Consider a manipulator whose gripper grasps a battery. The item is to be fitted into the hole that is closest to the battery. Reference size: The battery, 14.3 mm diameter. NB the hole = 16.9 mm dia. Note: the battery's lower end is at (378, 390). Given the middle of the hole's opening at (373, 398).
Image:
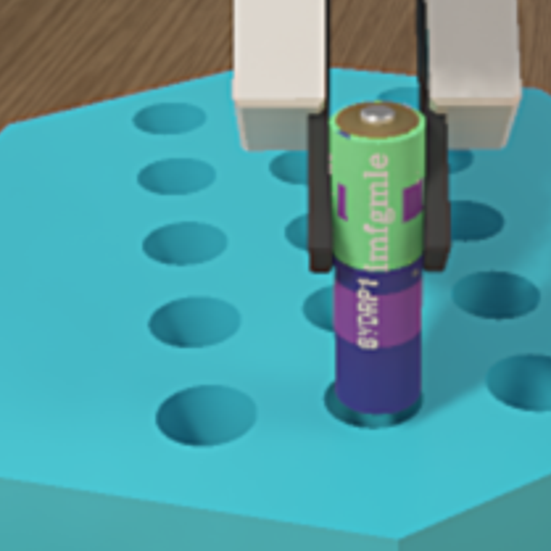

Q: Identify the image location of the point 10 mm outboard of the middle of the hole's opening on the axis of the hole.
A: (373, 349)
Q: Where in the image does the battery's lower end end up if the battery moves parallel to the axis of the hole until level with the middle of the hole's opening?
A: (378, 409)
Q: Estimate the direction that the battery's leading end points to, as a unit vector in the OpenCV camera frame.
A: [0.00, 0.88, 0.47]
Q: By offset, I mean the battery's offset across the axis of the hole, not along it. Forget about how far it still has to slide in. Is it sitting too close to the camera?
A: Yes
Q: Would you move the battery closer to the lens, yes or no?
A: No
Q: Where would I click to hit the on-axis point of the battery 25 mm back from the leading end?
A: (377, 261)
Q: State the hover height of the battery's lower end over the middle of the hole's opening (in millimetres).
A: 3.9
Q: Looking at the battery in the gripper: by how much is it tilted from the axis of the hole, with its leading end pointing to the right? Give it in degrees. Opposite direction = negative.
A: 1
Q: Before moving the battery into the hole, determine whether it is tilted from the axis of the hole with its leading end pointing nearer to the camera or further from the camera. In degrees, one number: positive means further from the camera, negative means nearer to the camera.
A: 0
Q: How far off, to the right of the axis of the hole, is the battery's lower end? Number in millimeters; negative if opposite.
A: 0.8
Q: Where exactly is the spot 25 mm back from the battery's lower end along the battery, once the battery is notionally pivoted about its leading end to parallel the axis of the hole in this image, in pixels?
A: (379, 261)
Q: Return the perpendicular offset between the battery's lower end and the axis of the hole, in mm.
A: 3.2
